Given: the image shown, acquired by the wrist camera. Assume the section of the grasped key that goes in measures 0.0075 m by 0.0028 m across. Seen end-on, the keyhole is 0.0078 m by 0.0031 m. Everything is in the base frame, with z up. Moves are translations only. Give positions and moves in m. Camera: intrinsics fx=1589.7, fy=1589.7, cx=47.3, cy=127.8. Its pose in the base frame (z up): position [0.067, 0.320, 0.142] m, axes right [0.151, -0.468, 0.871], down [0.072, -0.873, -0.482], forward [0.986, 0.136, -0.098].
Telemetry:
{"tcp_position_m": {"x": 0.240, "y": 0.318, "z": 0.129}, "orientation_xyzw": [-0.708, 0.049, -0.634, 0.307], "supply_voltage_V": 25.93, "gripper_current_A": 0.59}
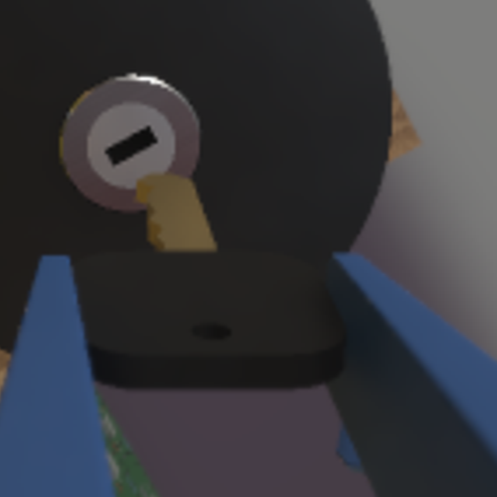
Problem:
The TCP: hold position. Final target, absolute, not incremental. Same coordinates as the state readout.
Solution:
{"x": 0.240, "y": 0.318, "z": 0.129}
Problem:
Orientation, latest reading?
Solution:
[-0.708, 0.049, -0.634, 0.307]
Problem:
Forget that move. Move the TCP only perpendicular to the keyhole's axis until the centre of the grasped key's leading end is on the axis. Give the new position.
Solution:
{"x": 0.241, "y": 0.315, "z": 0.126}
